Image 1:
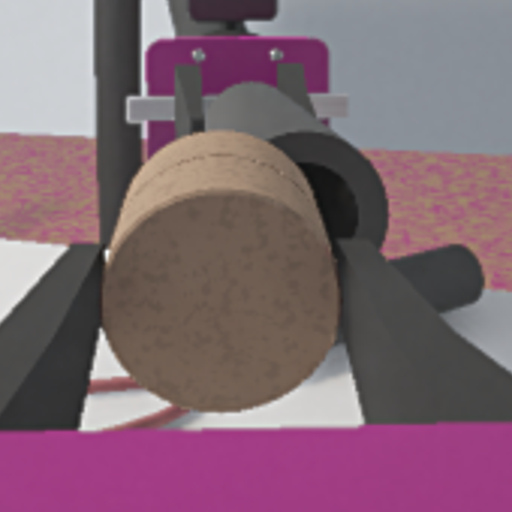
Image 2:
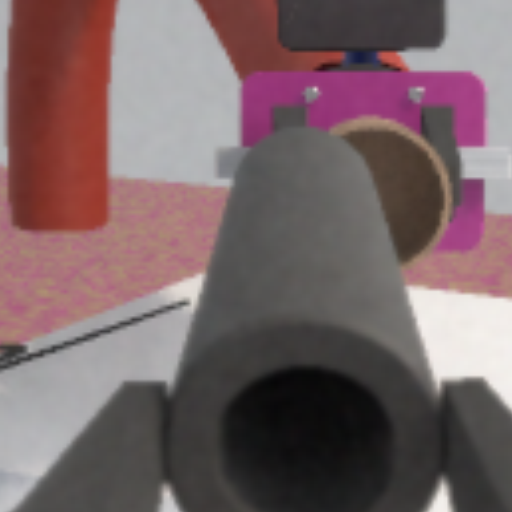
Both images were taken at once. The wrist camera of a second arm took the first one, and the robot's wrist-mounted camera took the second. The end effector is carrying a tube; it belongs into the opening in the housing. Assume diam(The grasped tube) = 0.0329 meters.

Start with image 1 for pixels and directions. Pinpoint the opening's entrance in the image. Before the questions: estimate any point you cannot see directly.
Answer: (220, 225)
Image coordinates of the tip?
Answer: (303, 216)
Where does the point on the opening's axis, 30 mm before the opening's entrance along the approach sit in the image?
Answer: (219, 179)
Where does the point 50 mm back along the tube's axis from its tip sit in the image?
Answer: (277, 172)
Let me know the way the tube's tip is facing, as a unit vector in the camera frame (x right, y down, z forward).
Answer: [0.06, 0.14, -0.99]
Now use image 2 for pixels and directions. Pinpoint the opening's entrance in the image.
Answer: (372, 200)
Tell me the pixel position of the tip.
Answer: (303, 198)
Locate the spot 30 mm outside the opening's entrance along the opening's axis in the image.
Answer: (376, 214)
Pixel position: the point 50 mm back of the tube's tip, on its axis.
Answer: (303, 253)
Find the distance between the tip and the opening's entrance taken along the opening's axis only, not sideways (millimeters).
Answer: 2.1 mm
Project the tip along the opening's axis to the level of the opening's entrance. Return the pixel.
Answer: (303, 197)
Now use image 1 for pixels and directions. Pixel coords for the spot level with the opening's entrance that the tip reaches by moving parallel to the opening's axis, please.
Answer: (304, 220)
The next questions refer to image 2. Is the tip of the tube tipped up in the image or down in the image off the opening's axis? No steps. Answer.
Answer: up
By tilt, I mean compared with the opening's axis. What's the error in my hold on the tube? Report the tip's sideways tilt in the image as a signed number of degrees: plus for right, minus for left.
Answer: -2°
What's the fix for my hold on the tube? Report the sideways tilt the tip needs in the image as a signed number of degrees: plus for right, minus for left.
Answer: 2°
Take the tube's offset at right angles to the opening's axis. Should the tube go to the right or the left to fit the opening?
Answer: It should go to the right.
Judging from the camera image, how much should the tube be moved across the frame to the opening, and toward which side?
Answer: 16.0 mm toward the right
